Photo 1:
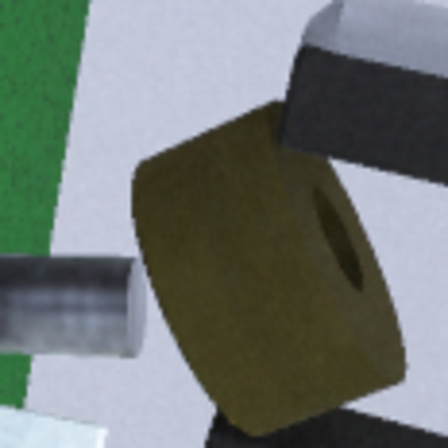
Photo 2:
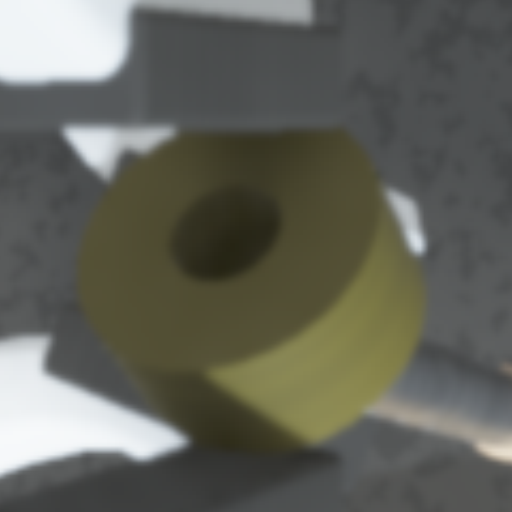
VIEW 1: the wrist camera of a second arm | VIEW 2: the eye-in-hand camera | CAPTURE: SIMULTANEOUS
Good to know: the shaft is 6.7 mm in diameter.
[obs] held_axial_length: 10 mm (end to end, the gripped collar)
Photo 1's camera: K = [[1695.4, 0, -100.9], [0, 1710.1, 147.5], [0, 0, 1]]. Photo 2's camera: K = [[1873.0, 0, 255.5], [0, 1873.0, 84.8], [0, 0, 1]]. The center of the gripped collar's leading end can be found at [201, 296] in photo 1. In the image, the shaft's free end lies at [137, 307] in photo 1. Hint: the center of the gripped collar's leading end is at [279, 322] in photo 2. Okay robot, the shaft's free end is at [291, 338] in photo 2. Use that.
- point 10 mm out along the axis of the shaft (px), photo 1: [290, 311]
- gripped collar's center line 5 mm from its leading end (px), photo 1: [269, 267]
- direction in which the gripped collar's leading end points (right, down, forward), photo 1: [-0.83, 0.41, 0.39]
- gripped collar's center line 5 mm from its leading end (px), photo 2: [252, 277]
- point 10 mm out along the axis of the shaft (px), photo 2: [223, 315]
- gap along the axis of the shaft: 4 mm
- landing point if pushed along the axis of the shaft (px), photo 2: [306, 331]
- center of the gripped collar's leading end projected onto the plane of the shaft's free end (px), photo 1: [139, 294]
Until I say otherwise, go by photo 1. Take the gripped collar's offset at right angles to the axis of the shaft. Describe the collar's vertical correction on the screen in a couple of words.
Move it down
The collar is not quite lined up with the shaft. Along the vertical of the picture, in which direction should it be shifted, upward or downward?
Downward
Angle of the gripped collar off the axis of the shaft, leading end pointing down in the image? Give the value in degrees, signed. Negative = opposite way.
23
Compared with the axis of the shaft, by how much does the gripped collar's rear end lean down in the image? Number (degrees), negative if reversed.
-23
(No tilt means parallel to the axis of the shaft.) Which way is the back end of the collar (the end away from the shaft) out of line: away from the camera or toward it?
Toward it
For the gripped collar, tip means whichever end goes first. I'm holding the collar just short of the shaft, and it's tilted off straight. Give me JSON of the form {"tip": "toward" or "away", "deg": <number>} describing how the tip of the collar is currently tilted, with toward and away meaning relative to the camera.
{"tip": "away", "deg": 9}
